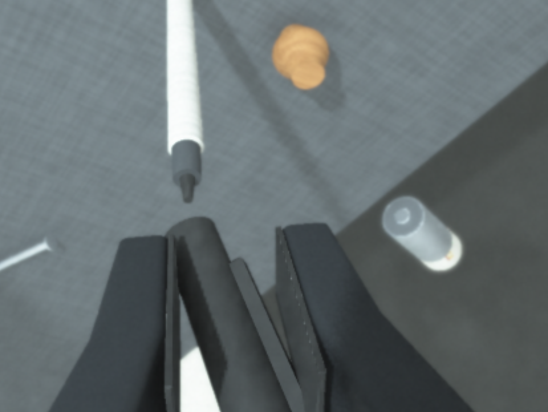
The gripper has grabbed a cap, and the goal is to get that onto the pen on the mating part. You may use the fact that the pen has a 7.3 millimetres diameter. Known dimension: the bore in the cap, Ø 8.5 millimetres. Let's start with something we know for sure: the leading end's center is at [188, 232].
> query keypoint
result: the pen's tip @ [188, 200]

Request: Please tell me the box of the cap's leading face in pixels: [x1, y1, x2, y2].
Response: [162, 215, 214, 249]
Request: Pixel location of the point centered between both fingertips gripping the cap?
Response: [226, 266]
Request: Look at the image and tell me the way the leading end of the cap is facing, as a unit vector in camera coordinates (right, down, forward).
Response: [-0.35, -0.65, 0.67]
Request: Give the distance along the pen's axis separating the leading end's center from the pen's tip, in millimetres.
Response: 12.6
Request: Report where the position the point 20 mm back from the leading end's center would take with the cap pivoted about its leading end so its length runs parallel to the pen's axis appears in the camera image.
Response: [192, 335]
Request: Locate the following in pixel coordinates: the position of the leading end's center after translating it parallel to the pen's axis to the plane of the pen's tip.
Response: [186, 183]
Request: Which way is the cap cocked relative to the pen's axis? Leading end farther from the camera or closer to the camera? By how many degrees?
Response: 5° closer
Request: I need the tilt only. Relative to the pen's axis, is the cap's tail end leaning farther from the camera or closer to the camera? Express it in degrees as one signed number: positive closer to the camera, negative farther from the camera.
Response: -5
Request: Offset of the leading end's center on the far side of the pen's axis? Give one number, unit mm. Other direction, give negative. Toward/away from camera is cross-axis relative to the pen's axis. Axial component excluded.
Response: -5.5
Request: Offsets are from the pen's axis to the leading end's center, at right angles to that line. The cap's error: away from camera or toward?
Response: Toward the camera.
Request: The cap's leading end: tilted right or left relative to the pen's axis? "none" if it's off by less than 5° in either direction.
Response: left
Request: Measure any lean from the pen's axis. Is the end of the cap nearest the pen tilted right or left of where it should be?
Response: left
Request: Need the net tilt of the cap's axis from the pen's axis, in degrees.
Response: 17
